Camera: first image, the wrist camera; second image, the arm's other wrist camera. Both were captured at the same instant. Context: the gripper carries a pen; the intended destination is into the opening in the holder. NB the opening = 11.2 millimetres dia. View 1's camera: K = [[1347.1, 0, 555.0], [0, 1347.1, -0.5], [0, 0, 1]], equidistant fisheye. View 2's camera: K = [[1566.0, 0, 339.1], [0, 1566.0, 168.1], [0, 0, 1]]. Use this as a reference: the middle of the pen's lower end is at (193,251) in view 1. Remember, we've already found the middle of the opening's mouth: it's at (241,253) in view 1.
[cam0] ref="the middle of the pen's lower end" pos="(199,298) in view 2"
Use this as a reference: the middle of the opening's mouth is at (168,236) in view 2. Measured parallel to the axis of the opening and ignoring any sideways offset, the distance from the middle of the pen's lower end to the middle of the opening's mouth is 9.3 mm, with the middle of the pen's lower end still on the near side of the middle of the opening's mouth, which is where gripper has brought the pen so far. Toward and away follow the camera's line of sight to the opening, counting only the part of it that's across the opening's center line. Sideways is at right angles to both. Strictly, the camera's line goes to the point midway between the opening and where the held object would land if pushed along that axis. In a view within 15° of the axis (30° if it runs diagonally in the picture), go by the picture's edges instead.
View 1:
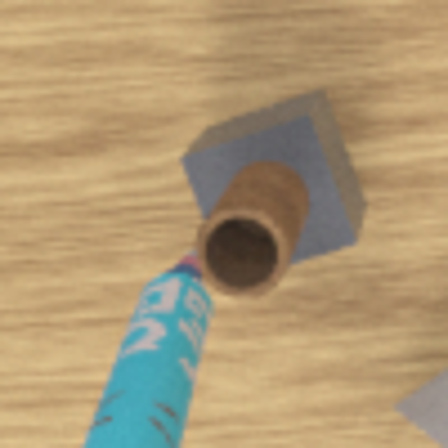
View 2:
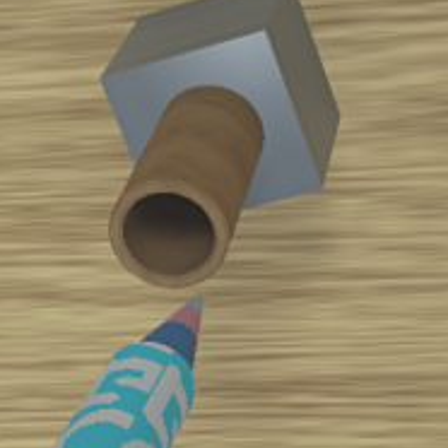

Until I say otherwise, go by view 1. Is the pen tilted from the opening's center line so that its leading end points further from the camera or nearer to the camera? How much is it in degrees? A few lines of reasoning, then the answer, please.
If it were straight, the pen would be seen about 20° from end-on
It's seen about 21° from end-on
Its rear end leans 21 - 20 = 1° further from the camera, so its leading end points nearer to the camera
So: nearer, 1°
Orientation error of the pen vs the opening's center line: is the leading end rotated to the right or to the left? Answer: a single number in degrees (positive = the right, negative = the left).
-5
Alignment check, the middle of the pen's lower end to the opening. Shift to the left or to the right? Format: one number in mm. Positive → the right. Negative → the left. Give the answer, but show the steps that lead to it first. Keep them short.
Leading end at (193,251), opening at (241,253)
Gap along the axis ≈ 9.3 mm
Pushed straight in, it lands at (204,234)
Its miss has a component of 41.1 px to the left
Scale that way ≈ 6.7 px/mm
Offset = 41.1 / 6.7 = 6.1 mm
So: 6.1
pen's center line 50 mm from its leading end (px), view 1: (143,410)
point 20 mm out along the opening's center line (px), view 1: (219,296)
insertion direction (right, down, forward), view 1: [-0.08, -0.11, 0.99]
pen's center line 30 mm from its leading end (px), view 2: (123,430)
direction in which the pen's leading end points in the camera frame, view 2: [0.16, -0.35, 0.92]
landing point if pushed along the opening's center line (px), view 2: (213,260)
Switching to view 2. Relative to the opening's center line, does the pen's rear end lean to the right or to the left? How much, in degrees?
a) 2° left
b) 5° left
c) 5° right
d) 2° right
b
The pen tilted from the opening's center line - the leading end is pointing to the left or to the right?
right
